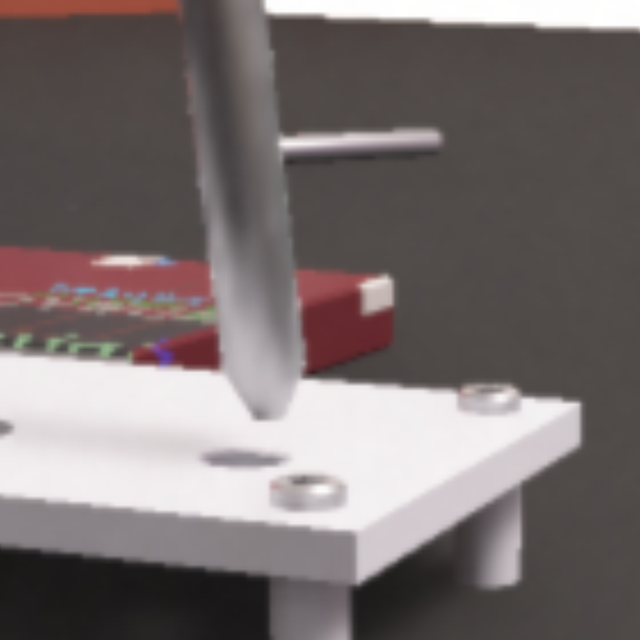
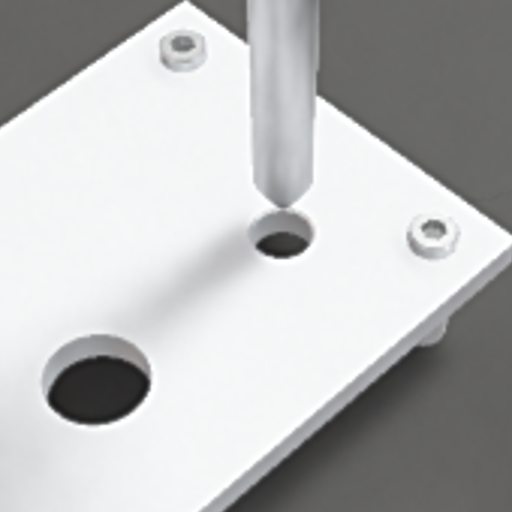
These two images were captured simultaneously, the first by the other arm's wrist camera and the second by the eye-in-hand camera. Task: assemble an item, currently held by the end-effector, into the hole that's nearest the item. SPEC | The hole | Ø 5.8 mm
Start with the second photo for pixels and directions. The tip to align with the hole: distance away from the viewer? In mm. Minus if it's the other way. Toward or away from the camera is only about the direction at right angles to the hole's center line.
-1.8

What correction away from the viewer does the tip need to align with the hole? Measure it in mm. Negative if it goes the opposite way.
-1.8

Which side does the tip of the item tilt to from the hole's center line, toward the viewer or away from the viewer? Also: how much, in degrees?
6° away

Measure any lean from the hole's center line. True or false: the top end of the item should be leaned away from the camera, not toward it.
True
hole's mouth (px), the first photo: (245, 458)
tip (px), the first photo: (270, 417)
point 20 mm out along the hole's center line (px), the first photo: (238, 150)
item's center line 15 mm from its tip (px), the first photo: (243, 189)
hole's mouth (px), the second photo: (282, 232)
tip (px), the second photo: (283, 198)
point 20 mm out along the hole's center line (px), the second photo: (282, 69)
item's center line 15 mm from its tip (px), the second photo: (283, 89)
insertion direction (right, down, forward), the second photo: [0.00, 0.47, 0.88]
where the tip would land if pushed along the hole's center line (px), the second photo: (283, 218)
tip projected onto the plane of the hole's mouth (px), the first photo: (270, 456)
